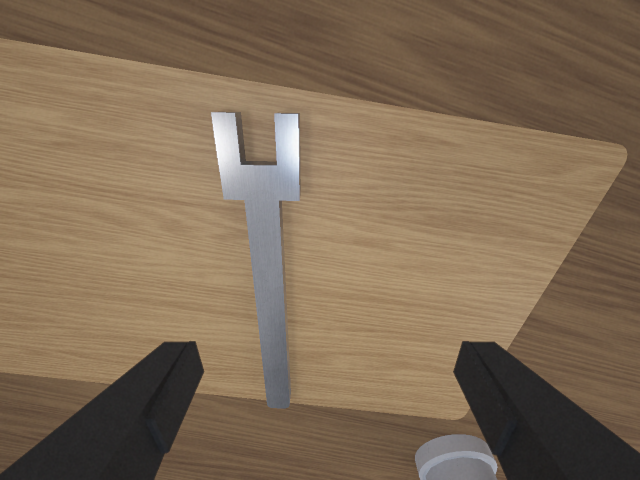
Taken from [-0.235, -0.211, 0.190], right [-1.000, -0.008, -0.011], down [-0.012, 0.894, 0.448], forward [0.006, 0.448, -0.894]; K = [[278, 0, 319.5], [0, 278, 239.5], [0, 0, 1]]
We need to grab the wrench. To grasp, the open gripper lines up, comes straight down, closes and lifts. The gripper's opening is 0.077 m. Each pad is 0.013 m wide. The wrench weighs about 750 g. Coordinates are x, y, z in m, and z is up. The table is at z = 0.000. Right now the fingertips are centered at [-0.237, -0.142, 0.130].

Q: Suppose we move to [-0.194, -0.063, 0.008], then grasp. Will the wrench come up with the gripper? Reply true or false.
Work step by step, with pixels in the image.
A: Open fingertips: [225, 301] and [318, 301]
Their height above the table: 0.008 m
Way in: clear.
The fingers overlap it by 0.005 m from their tips.
Width at the pads: 0.022 m
Once gripped, the pads press on it head-on.
Weight: about 750 g
Center of mass: [270, 283], 0.017 m horizontally from the middle of where it's gripped
The pads can hold that.
Answer: true

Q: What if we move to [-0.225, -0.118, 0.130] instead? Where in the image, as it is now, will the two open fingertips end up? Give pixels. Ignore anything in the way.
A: [179, 405] and [405, 406]

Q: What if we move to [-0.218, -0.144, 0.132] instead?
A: [134, 354] and [393, 355]

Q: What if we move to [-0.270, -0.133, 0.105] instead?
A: [311, 321] and [506, 321]
